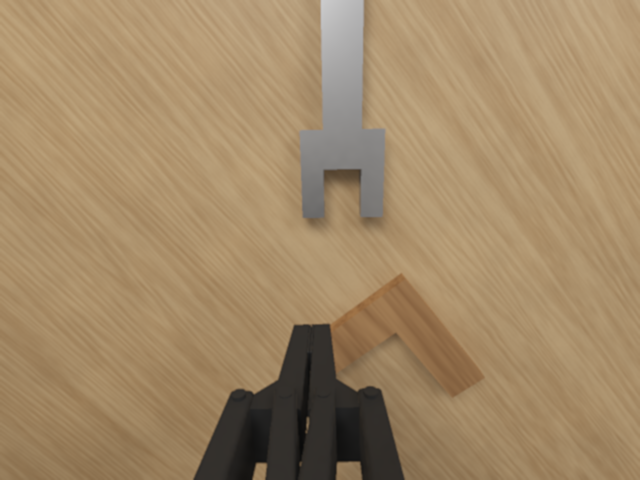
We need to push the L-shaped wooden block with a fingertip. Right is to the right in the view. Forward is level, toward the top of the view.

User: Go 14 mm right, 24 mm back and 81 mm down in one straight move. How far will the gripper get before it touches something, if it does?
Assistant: About 70 mm
